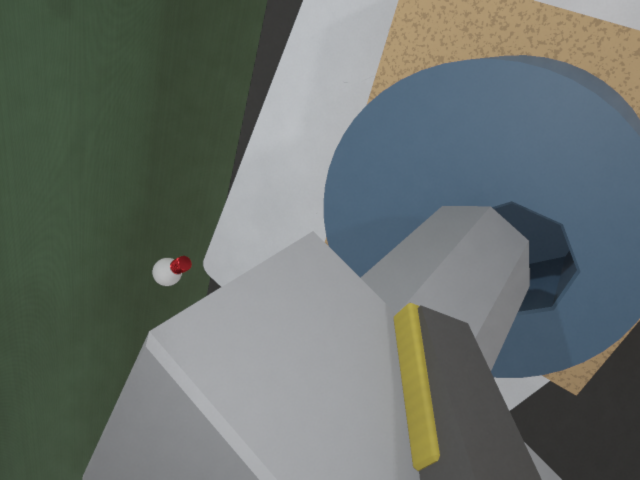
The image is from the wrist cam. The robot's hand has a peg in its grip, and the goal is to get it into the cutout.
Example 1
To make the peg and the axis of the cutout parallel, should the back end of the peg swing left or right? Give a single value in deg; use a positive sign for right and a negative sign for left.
+1

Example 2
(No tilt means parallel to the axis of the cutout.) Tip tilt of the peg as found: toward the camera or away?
As found, the tip is tilted 2° toward the camera.

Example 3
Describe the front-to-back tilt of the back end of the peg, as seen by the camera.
Leaning away from the camera
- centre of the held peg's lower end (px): (469, 259)
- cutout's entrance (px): (507, 262)
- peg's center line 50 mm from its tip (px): (411, 334)
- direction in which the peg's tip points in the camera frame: [0.55, -0.36, 0.76]
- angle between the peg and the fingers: 37 degrees
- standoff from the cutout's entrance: 0.012 m
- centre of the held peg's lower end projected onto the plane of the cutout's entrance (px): (477, 247)
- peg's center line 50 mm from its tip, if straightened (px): (417, 332)
